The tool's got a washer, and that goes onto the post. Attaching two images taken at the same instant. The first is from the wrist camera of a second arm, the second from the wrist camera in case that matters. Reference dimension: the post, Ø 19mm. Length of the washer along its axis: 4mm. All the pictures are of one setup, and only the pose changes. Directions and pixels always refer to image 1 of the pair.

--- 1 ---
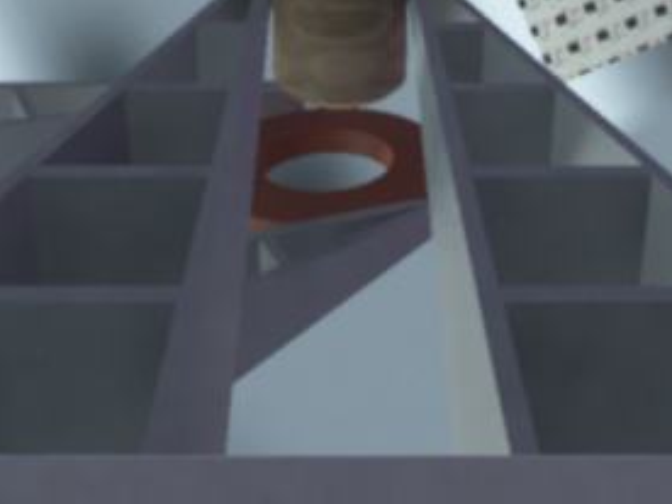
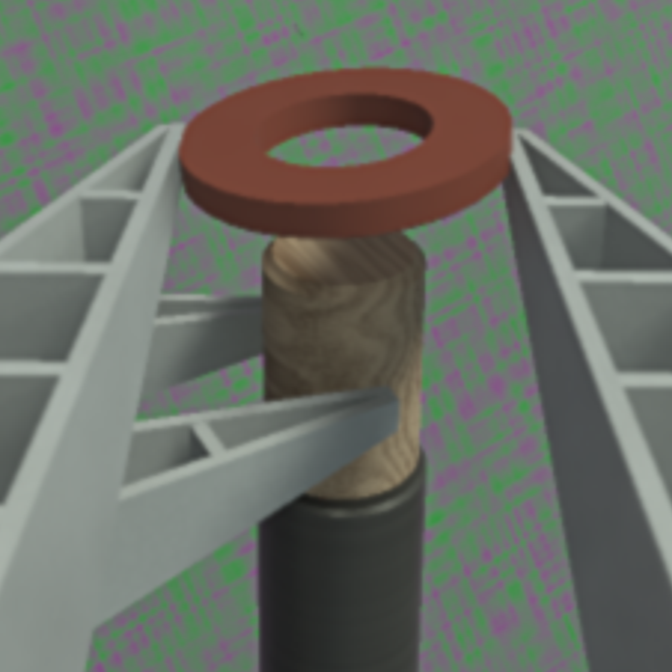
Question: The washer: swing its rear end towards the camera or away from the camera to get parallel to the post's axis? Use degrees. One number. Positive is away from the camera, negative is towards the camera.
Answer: 5

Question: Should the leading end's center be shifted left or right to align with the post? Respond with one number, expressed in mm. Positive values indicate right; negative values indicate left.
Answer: 2

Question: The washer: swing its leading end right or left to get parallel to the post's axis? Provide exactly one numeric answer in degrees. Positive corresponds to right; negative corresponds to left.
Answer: 2
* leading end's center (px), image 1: (325, 158)
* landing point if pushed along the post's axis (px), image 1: (324, 83)

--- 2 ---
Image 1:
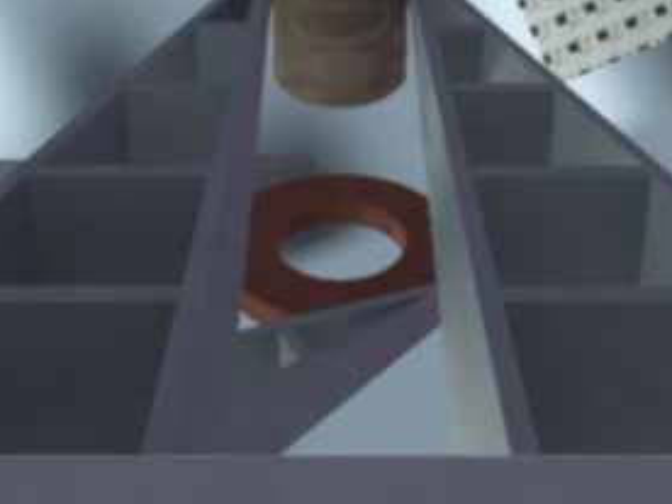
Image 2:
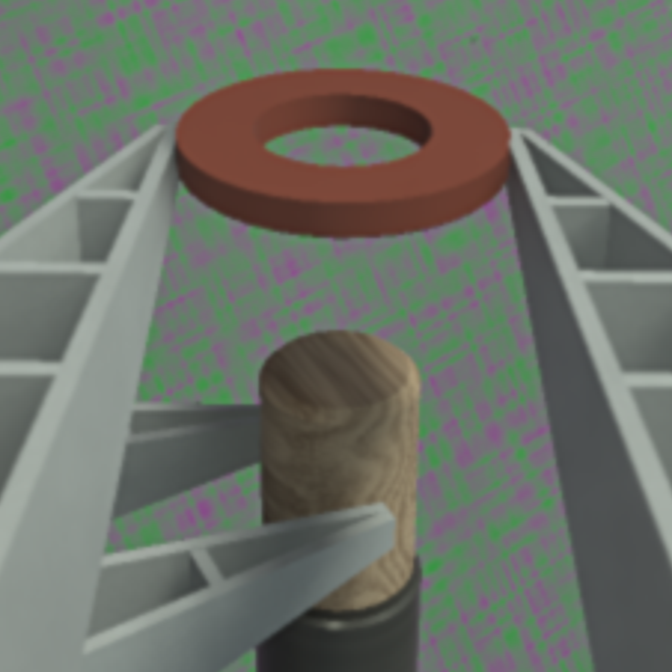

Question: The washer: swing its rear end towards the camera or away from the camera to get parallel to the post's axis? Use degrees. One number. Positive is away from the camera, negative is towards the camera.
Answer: 0

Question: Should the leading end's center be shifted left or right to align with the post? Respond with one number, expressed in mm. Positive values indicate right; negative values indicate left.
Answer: 0

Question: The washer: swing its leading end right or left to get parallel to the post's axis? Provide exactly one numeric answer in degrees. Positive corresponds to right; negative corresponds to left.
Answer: 0
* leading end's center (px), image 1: (340, 238)
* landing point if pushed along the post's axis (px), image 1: (340, 80)

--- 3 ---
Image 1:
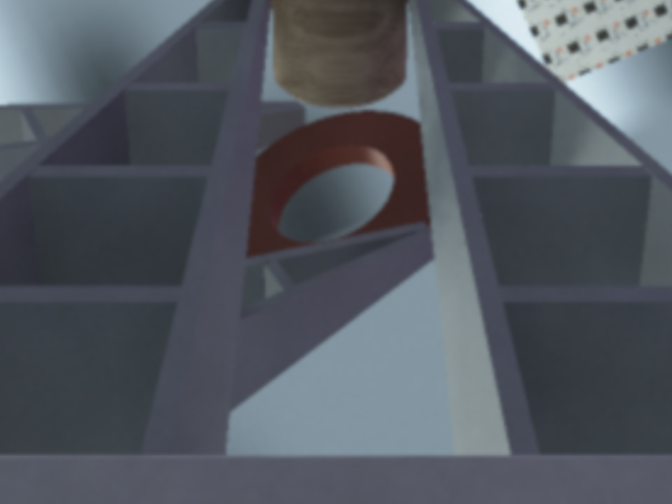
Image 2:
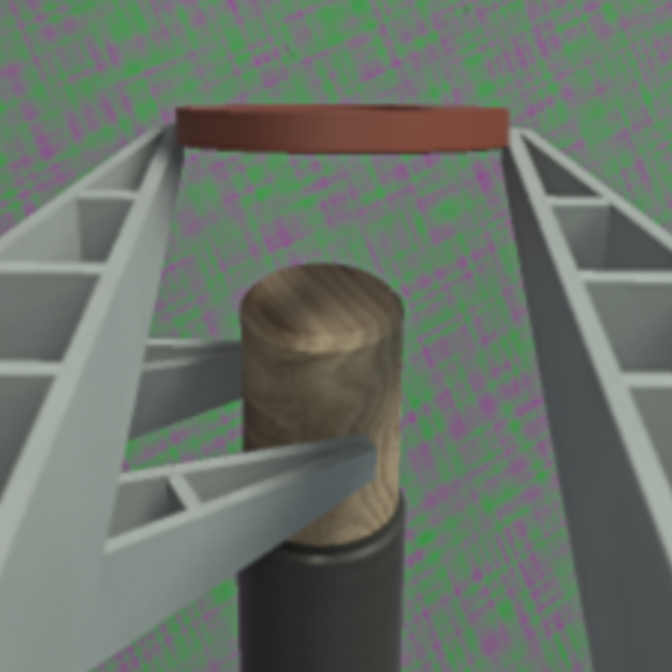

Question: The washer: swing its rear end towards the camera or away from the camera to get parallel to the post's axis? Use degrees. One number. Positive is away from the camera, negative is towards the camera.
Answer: -10

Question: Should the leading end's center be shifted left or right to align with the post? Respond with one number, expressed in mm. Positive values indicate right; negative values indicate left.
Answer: 1

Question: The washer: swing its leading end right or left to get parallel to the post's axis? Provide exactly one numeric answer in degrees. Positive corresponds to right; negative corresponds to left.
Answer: 19
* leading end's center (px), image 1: (330, 191)
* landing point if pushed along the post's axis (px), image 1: (330, 74)

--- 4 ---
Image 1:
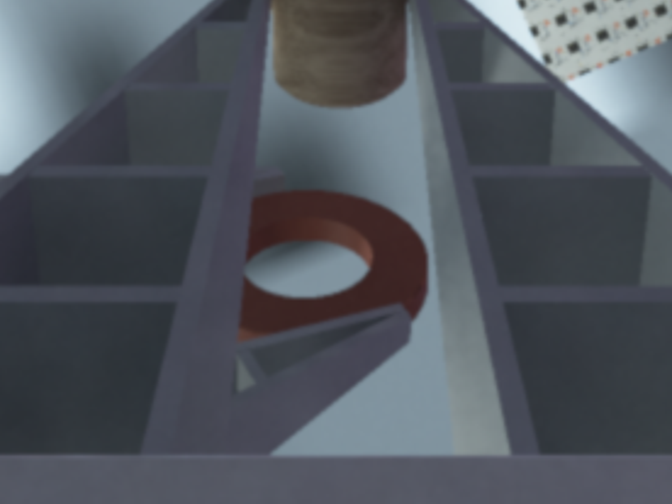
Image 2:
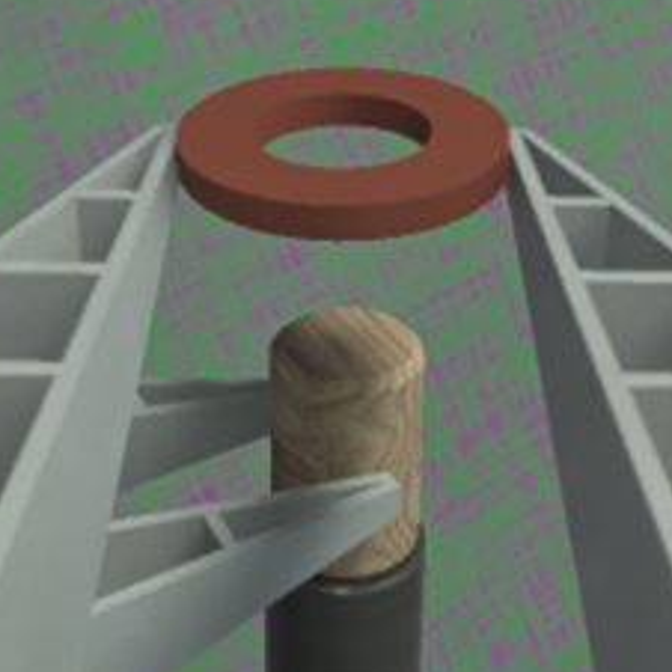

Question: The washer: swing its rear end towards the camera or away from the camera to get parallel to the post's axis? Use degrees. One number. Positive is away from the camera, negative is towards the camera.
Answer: 1

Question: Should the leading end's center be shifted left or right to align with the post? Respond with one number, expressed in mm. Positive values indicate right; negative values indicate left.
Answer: 5

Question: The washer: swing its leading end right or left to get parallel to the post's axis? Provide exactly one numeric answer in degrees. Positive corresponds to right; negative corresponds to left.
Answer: 0
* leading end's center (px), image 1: (305, 255)
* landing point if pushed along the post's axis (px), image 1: (303, 92)

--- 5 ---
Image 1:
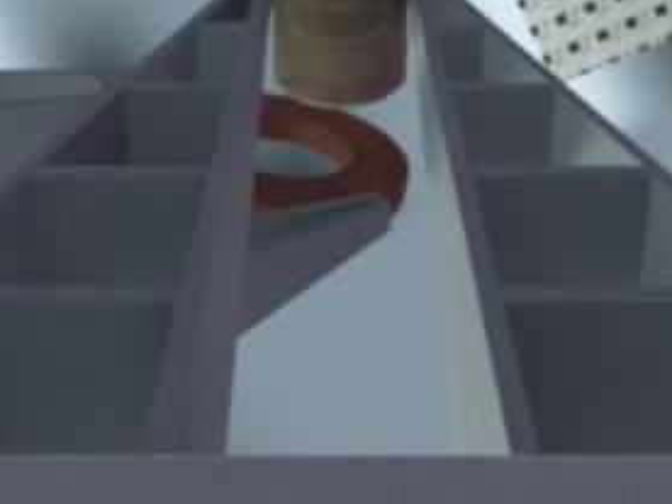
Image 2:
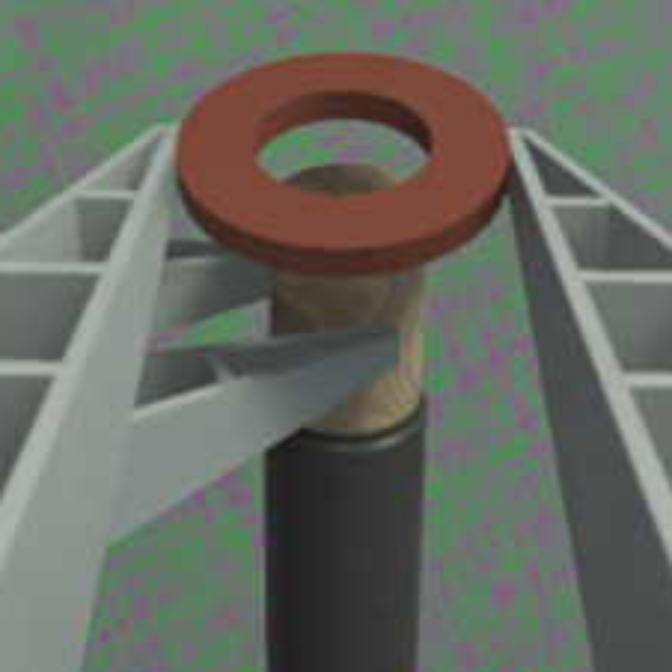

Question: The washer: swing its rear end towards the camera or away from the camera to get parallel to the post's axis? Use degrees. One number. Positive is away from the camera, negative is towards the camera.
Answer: 6

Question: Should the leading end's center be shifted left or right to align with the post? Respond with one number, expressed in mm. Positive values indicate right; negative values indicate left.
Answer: 8

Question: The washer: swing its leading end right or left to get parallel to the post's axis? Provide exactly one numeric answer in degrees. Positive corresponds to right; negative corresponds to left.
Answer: -10
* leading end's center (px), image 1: (282, 143)
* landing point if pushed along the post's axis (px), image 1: (282, 97)

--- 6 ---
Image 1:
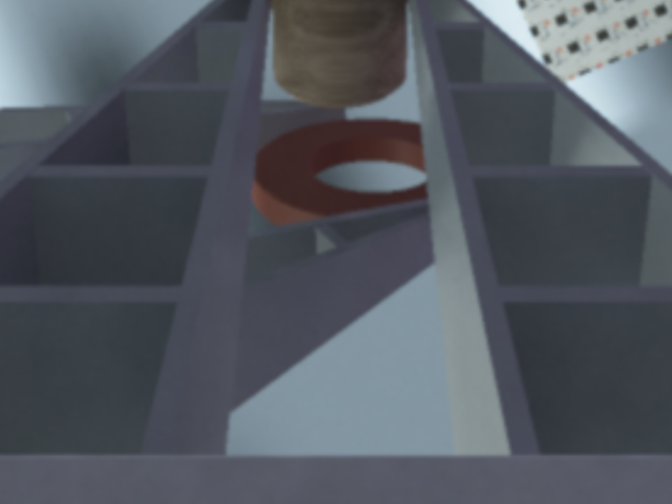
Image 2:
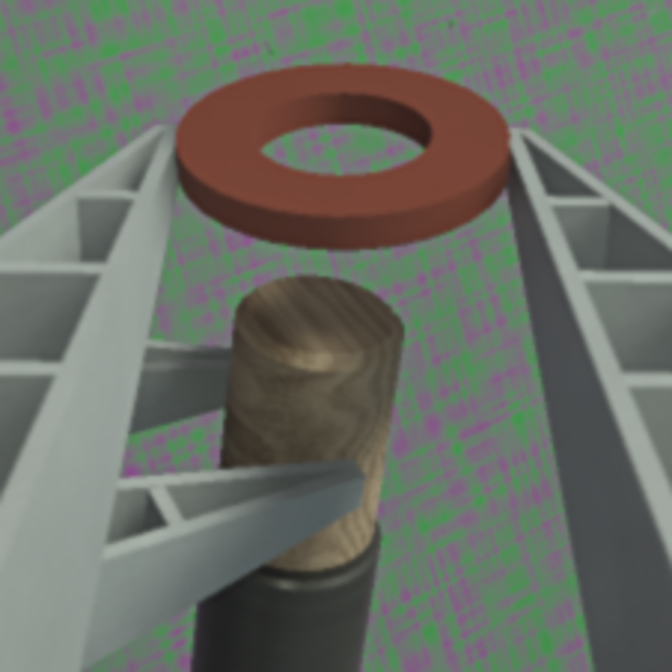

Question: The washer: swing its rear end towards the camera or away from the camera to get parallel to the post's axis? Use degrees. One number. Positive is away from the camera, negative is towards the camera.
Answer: 8

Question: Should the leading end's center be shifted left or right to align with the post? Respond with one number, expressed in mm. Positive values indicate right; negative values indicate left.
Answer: -5

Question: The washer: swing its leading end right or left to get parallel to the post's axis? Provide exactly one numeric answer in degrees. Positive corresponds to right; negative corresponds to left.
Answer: 0
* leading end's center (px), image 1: (372, 162)
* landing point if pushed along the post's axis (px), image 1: (373, 69)
